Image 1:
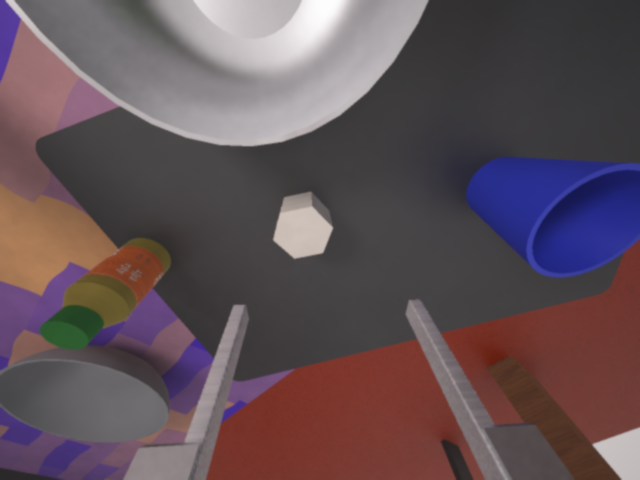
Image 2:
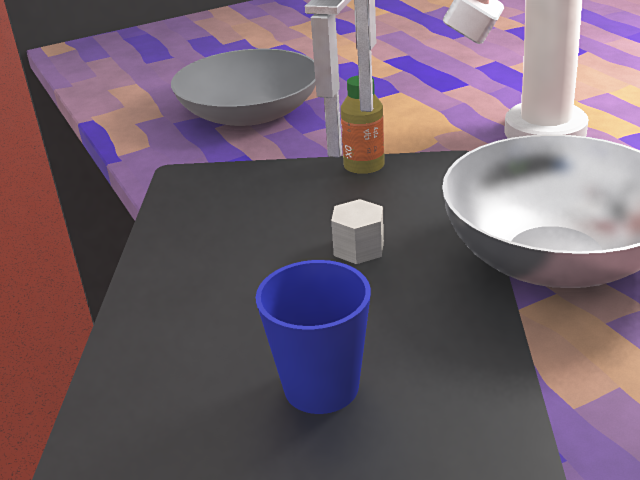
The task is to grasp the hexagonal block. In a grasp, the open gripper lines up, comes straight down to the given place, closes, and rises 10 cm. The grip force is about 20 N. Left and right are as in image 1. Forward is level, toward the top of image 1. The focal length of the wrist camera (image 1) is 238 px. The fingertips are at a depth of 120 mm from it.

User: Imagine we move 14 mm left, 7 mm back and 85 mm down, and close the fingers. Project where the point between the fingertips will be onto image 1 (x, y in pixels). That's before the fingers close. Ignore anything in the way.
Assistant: [302, 239]

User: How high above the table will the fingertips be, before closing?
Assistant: 40 mm

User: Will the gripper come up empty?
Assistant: Yes.
